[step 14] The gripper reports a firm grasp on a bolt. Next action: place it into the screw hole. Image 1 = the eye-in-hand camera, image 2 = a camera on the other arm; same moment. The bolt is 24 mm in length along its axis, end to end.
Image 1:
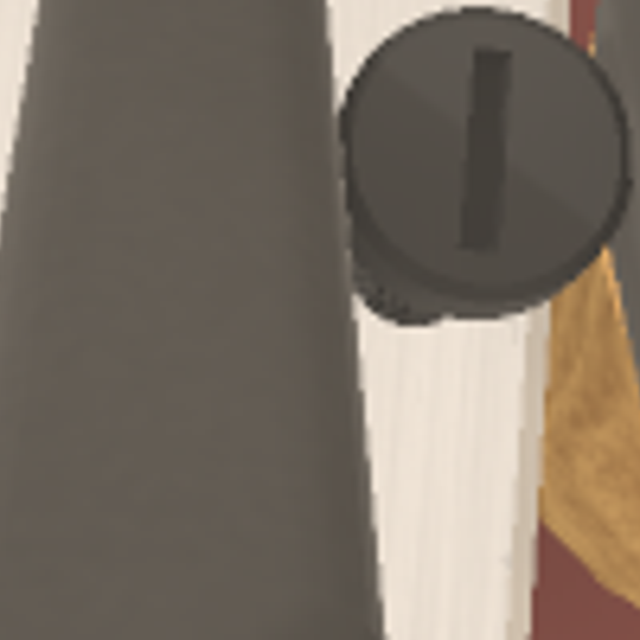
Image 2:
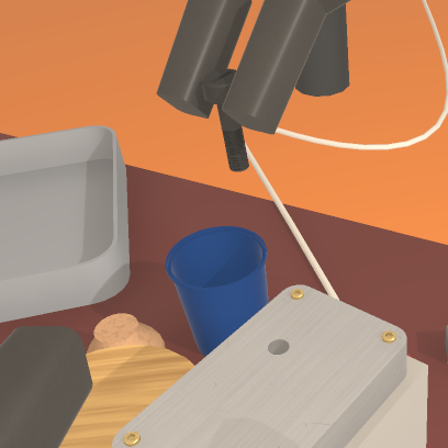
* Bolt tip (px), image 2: (239,167)
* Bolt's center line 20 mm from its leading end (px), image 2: (224,91)
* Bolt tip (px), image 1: (410,266)

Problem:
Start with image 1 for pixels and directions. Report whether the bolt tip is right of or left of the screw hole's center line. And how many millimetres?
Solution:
Right, 3.9 mm

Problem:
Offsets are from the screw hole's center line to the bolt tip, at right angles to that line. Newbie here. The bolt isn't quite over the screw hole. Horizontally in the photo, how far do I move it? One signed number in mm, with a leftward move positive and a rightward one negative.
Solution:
+3.9 mm
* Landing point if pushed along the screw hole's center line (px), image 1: (325,423)

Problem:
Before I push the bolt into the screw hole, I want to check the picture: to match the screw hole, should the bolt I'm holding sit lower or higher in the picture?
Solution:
higher

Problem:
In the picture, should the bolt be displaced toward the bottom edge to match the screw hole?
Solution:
No
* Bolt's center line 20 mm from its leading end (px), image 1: (472,170)
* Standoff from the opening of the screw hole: 60.3 mm
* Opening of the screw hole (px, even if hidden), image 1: (260,402)
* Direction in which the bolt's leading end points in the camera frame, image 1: [0.02, 0.34, 0.94]
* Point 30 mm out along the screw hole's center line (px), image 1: (281,336)
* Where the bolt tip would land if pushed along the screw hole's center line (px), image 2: (270,340)

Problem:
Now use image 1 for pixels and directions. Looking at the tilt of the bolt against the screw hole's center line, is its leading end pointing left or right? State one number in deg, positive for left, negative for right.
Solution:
+1
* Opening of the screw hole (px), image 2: (278,347)
